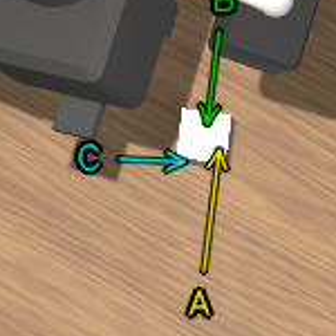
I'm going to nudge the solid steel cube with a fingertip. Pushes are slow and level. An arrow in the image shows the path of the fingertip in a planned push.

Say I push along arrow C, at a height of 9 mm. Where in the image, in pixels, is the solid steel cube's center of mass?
(204, 139)

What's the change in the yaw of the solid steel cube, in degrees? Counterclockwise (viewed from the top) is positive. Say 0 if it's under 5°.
13
